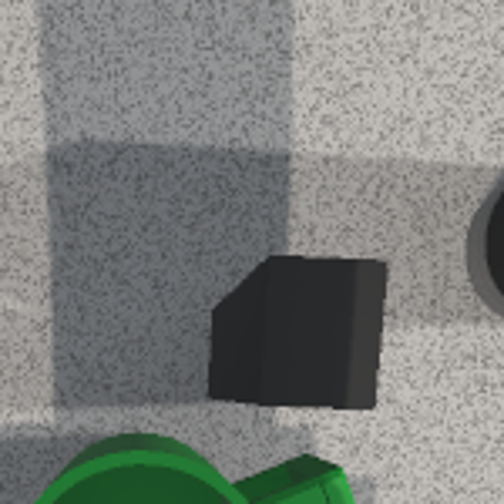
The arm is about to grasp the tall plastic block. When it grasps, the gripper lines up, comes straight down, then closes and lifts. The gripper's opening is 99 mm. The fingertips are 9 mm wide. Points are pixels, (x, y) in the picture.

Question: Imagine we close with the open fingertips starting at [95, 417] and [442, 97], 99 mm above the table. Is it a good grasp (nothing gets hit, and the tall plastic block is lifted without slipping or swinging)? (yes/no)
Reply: no
